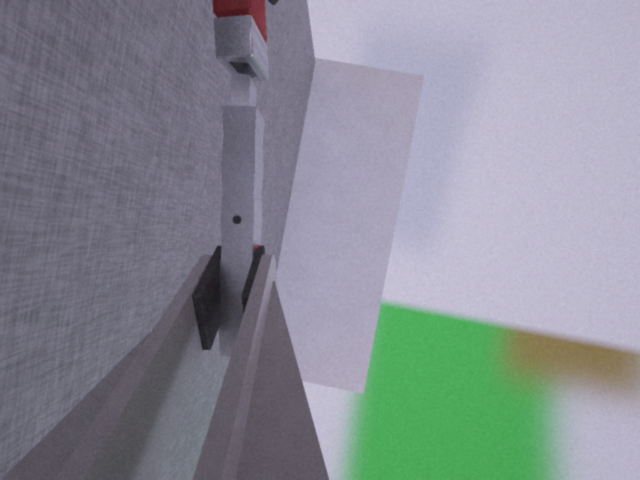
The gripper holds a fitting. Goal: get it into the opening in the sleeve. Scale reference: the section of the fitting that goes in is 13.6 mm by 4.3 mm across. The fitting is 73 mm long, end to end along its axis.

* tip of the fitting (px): (245, 81)
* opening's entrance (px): (244, 70)
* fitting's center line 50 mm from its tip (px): (241, 267)
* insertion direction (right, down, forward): [-0.04, -0.99, -0.10]
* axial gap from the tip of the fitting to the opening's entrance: 3 mm

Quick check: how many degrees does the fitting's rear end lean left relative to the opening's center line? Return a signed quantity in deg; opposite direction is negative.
4

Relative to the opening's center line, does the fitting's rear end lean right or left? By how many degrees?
left, 4°

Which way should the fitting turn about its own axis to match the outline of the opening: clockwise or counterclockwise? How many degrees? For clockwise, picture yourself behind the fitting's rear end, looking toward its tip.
counterclockwise, 4°

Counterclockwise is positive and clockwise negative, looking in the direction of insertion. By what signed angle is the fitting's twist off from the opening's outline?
-4°

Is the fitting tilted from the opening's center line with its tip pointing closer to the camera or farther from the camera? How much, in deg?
farther, 1°
